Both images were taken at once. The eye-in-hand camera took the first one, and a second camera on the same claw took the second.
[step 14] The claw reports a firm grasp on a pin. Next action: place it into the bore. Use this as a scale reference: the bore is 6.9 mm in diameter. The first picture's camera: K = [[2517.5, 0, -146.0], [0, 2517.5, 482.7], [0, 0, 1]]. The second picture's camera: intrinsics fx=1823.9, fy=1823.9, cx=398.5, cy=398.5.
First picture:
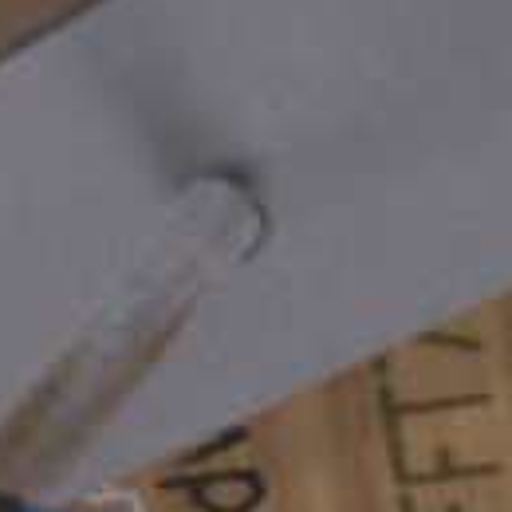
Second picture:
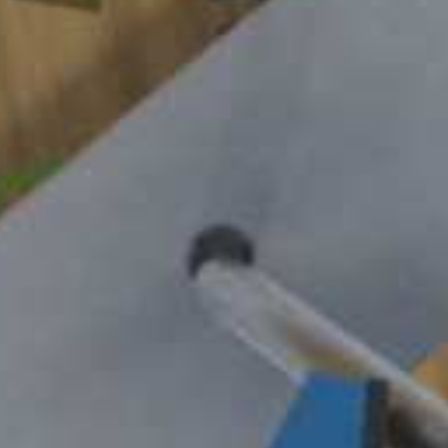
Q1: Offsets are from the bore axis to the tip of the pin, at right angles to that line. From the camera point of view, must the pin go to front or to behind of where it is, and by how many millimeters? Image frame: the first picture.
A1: To behind, 3 mm
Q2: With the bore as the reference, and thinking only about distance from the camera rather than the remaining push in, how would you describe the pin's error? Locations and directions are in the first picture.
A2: Closer to the camera than the target
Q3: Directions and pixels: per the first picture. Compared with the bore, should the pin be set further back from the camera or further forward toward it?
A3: Further back
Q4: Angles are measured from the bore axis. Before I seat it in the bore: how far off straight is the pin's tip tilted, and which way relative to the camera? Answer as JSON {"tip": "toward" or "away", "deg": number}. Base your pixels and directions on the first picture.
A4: {"tip": "away", "deg": 8}
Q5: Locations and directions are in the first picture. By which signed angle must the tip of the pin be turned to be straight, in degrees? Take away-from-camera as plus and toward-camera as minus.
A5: -8°
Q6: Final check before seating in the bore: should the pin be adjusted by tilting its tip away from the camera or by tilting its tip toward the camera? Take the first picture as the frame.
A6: It should be adjusted by tilting its tip 8° toward the camera.
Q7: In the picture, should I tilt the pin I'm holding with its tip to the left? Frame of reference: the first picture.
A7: Yes
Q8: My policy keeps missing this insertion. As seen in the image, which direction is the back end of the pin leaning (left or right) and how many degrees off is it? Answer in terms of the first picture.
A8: Left, 23 degrees
